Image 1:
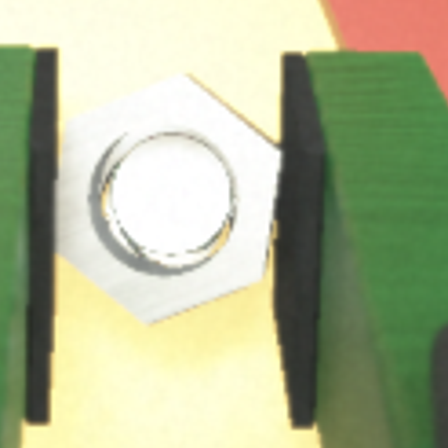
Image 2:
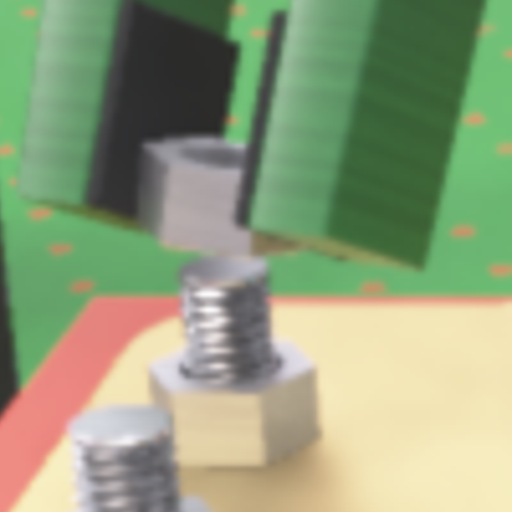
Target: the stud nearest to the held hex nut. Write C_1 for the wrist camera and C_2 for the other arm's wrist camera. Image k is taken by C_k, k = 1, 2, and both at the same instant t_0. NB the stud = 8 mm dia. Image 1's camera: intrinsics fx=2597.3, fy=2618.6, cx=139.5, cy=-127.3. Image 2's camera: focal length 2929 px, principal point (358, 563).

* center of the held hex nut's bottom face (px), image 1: (172, 192)
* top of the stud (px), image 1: (171, 193)
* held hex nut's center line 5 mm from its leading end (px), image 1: (166, 197)
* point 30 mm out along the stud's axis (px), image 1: (190, 131)
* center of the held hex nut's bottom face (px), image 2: (221, 237)
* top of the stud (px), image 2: (222, 267)
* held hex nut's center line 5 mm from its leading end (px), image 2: (227, 179)
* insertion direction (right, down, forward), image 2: [0.06, 0.91, 0.41]
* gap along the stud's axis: 3 mm
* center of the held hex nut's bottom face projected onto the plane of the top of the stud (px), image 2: (223, 266)
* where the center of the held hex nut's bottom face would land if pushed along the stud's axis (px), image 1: (171, 196)

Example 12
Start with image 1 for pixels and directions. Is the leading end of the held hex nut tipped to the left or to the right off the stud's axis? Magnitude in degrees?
7 deg right

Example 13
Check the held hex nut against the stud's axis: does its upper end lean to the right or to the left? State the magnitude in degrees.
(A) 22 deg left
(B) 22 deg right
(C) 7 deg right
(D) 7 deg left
D

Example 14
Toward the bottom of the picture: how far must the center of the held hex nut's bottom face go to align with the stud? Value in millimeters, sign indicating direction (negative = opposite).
0

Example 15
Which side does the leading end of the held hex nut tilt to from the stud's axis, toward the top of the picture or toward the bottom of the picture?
up

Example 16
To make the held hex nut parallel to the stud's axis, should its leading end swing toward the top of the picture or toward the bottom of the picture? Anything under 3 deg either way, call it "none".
down

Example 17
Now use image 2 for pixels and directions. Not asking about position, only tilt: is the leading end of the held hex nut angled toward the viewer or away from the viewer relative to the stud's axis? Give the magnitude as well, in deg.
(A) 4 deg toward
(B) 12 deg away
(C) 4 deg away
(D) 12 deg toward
A

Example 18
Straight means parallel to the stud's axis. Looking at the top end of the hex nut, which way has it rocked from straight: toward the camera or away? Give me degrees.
Away from the camera, 4°

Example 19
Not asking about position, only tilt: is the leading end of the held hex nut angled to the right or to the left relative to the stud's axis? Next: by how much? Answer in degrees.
11 deg left
